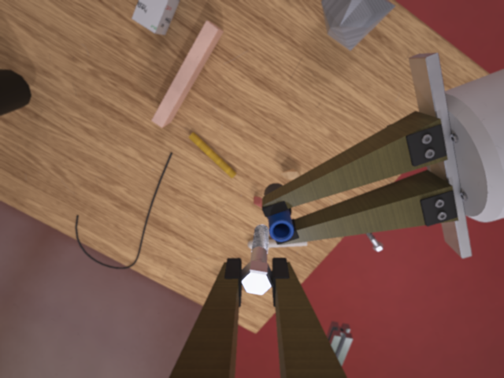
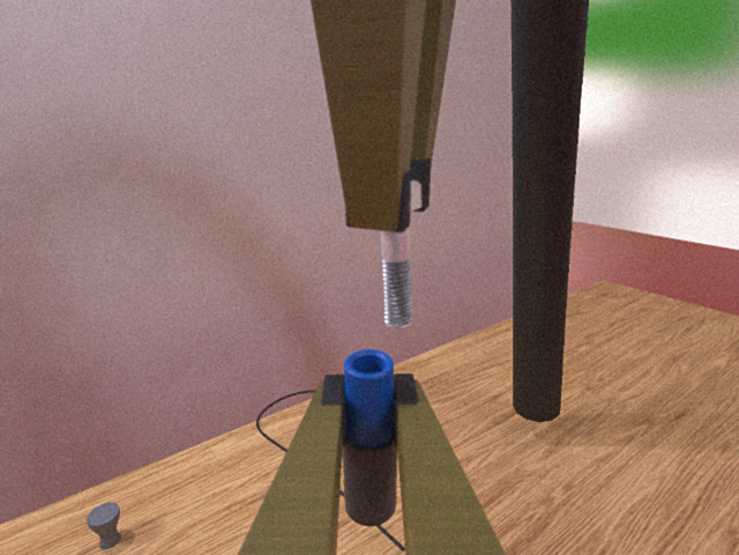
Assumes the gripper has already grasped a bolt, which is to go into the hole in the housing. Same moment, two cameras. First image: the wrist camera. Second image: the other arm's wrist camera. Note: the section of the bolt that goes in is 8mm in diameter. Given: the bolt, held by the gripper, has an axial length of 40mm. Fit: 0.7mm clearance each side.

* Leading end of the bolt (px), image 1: (261, 230)
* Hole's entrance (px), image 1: (281, 231)
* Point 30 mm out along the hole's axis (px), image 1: (286, 263)
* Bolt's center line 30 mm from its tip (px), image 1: (257, 267)
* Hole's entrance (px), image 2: (368, 362)
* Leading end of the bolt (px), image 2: (398, 323)
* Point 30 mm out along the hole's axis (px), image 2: (367, 261)
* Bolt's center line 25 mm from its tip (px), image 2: (395, 238)
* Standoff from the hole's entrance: 7.4 mm
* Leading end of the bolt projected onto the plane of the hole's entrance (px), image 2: (398, 344)
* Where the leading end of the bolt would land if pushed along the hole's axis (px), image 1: (261, 223)
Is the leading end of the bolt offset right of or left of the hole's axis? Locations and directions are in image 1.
Left
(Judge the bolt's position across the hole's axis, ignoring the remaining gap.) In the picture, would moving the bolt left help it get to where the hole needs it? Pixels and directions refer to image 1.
No
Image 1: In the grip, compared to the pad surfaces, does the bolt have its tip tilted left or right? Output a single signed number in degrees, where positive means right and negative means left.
4.4
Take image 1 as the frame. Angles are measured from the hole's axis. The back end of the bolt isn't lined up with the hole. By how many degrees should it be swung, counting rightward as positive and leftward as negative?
+4.9°
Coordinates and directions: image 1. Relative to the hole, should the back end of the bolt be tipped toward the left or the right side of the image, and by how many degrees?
Toward the right side, 4.9 degrees
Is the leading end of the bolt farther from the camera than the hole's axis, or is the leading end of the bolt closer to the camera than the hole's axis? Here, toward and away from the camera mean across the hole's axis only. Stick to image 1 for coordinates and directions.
Closer
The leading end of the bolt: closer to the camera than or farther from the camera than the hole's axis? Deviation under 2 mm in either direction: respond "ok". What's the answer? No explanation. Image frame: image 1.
Closer
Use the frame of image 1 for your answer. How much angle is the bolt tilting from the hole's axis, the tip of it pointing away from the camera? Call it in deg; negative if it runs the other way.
-4.1
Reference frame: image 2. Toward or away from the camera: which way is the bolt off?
Away from the camera
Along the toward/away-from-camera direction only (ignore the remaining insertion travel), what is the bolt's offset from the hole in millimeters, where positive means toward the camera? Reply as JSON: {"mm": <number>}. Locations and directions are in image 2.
{"mm": -9.0}
